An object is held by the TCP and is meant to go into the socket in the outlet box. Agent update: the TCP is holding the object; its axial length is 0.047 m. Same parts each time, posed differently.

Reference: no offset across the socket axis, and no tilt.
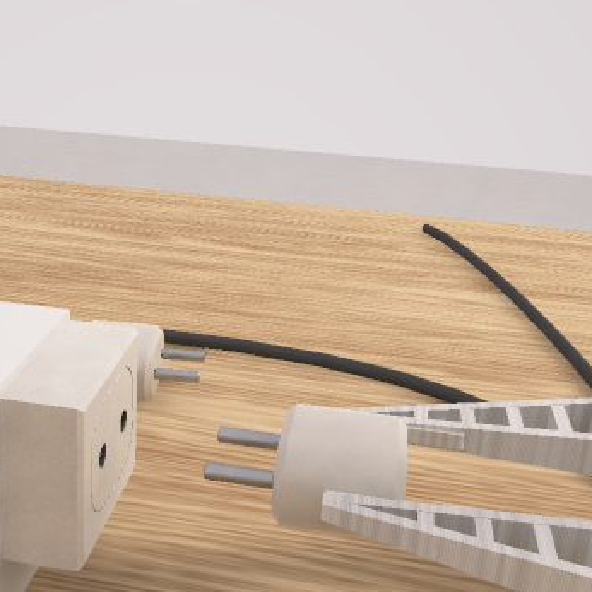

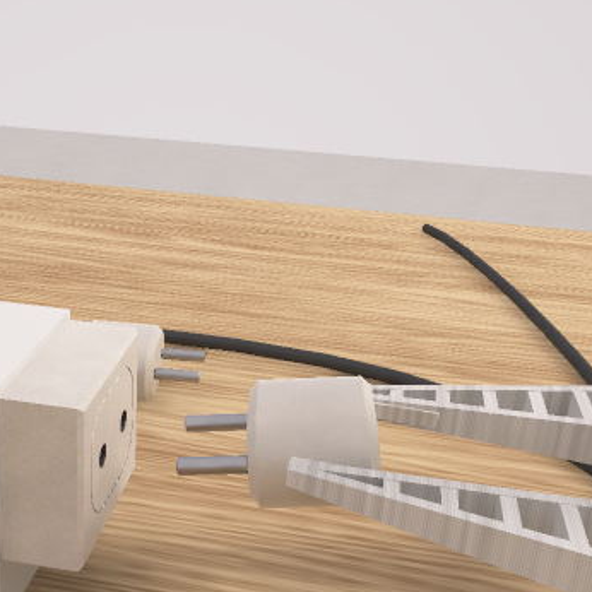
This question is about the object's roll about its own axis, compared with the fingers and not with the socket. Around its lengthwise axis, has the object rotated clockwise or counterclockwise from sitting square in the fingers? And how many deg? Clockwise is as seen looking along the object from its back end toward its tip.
counterclockwise, 7.9 degrees
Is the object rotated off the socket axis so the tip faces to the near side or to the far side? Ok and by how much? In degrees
near side, 1.5 degrees
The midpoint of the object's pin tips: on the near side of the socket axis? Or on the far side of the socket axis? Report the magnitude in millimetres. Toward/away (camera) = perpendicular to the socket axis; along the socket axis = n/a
near side, 6 mm
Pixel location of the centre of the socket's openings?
(113, 437)
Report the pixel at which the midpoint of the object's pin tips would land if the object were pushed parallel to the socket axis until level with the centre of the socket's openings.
(108, 434)
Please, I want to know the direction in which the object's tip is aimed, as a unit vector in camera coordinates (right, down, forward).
[-0.99, 0.05, 0.13]
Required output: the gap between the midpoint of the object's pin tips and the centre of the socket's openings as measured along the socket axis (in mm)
19 mm

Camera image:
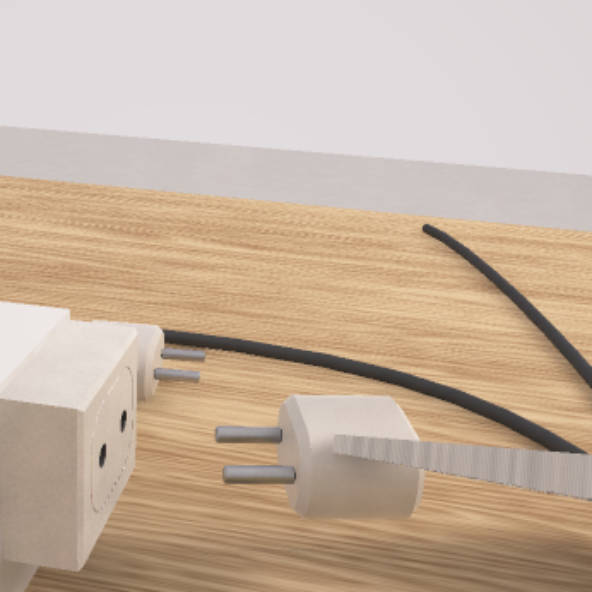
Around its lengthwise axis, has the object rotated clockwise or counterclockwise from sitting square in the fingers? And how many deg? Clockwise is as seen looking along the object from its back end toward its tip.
counterclockwise, 31.4 degrees
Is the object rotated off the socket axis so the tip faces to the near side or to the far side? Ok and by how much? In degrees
near side, 14.5 degrees
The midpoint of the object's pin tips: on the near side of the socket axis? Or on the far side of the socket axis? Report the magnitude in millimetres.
near side, 3 mm
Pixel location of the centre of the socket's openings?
(113, 437)
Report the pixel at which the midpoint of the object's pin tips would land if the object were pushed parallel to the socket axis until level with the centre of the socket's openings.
(110, 438)
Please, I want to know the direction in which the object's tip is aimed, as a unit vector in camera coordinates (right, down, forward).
[-1.00, -0.02, -0.09]
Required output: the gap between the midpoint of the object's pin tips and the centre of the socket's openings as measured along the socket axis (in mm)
28 mm

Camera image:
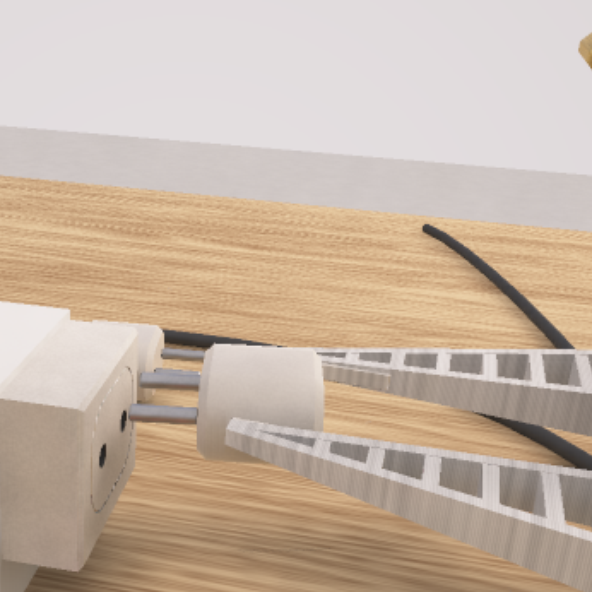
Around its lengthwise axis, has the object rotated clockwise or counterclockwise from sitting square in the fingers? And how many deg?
counterclockwise, 0.2 degrees
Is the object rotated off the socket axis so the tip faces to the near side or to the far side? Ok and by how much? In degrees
near side, 5.4 degrees
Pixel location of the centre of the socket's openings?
(113, 437)
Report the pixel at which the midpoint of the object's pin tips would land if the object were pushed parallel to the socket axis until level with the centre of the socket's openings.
(118, 393)
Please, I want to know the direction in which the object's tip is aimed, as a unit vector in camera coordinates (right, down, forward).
[-1.00, -0.05, 0.08]
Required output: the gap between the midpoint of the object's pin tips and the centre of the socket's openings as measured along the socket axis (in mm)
4 mm

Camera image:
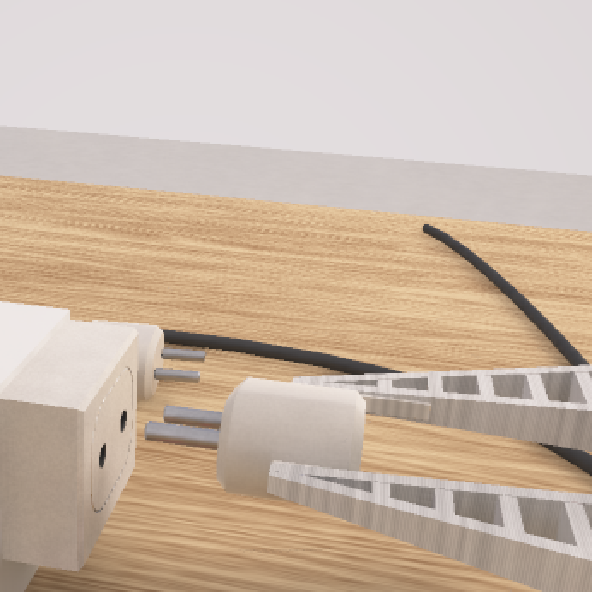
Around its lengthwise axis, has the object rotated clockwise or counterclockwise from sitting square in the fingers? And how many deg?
clockwise, 15.2 degrees
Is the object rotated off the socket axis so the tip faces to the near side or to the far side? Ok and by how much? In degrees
0.0 degrees
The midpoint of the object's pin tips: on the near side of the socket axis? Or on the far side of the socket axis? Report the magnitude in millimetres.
near side, 22 mm
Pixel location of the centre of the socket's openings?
(113, 437)
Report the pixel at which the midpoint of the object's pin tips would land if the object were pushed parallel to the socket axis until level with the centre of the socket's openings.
(94, 413)
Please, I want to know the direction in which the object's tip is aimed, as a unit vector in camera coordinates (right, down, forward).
[-0.98, -0.11, 0.18]
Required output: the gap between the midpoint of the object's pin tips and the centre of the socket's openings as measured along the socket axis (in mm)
15 mm

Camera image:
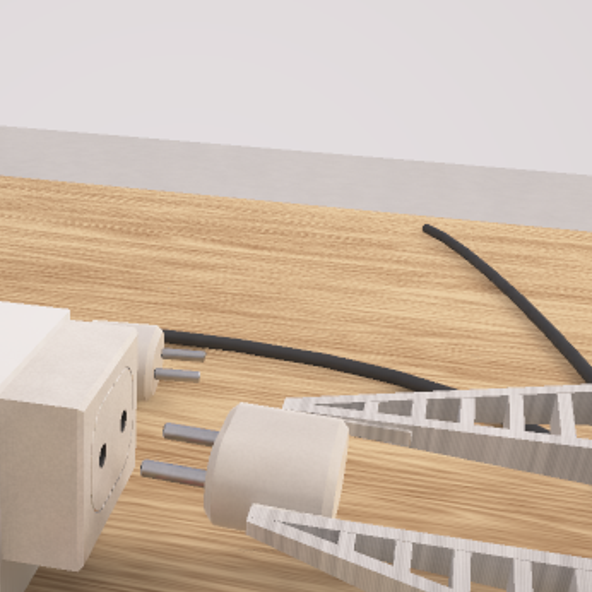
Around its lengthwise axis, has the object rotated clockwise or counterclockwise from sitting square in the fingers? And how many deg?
clockwise, 8.2 degrees
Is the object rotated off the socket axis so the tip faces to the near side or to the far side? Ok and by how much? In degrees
far side, 2.6 degrees
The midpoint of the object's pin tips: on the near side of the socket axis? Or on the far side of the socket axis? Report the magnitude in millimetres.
near side, 2 mm
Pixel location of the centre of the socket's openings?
(113, 437)
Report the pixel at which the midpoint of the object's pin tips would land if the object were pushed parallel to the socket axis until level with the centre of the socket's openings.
(110, 442)
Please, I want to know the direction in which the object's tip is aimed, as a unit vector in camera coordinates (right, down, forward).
[-0.96, -0.14, 0.23]
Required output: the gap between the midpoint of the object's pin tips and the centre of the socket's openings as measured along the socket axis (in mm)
11 mm

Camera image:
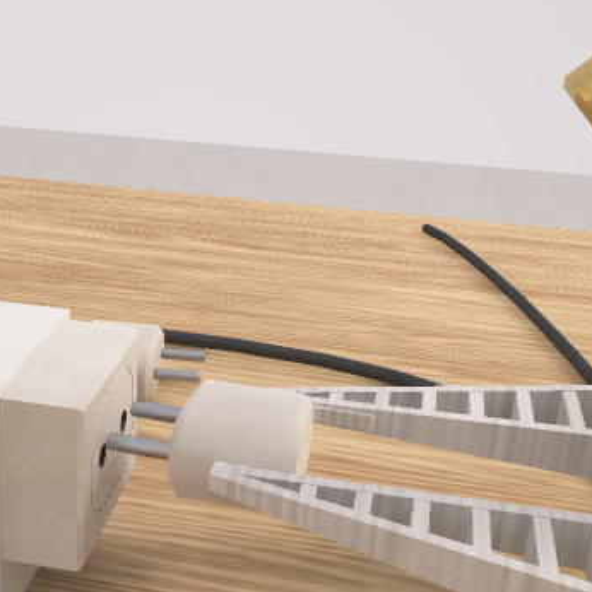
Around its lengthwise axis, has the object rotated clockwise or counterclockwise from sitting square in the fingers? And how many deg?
0.0 degrees
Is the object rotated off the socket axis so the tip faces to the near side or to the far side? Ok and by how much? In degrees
far side, 2.8 degrees
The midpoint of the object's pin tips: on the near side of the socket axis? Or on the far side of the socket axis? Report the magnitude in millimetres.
near side, 2 mm
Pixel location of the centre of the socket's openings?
(113, 437)
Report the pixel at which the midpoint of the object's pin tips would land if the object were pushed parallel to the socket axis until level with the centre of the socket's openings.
(113, 422)
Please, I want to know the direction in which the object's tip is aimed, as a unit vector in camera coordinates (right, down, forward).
[-0.96, -0.13, 0.23]
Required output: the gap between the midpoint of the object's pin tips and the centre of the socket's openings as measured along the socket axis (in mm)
2 mm
